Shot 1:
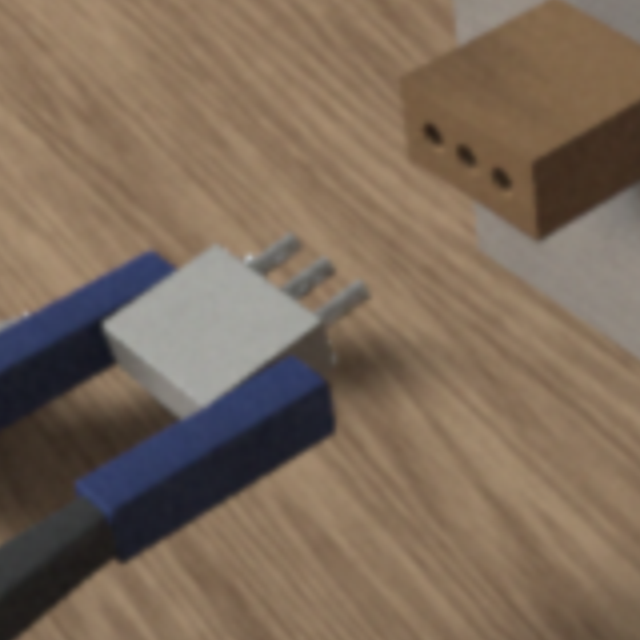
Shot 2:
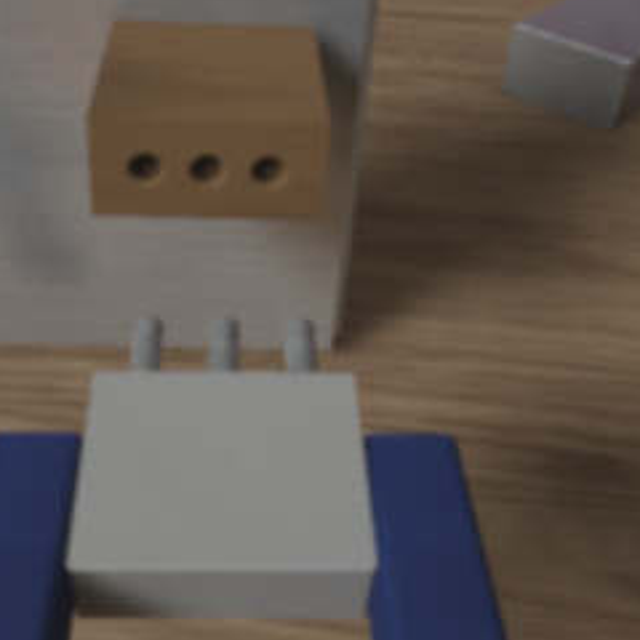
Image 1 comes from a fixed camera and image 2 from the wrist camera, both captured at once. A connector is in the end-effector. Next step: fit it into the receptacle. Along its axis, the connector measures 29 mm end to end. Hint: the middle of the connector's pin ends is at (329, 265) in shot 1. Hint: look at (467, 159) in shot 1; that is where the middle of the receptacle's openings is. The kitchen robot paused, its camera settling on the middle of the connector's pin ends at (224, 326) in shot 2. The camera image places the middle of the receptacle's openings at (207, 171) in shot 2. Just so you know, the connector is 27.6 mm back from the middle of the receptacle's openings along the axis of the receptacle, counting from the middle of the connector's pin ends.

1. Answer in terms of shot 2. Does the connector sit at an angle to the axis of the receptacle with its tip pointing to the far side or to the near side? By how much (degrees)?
8° to the near side
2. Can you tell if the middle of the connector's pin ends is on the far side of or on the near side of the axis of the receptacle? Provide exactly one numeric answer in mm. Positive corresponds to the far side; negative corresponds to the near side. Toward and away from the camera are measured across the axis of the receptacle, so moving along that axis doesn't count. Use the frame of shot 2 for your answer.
3
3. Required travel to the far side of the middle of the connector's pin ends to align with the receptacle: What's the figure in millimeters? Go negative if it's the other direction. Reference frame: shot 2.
-3
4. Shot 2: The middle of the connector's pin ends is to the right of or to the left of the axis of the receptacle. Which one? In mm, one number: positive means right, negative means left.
2
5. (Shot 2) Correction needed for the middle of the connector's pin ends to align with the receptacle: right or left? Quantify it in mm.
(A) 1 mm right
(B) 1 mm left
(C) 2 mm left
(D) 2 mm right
C
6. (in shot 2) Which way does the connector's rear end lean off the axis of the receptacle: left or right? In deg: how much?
0°
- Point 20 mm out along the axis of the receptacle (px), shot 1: (359, 219)
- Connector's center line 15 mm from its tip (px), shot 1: (245, 326)
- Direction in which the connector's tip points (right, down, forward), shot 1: [0.70, -0.50, 0.51]
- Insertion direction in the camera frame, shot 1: [0.71, -0.39, 0.59]
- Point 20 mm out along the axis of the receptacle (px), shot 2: (203, 264)
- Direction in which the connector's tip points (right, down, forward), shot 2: [-0.01, -0.65, 0.76]
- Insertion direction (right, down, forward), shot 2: [-0.01, -0.54, 0.84]
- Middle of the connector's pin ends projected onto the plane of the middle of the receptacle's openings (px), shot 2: (226, 187)
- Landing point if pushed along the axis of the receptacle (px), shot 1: (479, 179)
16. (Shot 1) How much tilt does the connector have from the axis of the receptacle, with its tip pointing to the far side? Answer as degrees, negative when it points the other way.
-5
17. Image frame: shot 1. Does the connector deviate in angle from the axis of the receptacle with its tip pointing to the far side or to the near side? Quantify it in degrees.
5° to the near side
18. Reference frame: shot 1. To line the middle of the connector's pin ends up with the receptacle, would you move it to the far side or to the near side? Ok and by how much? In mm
0 mm
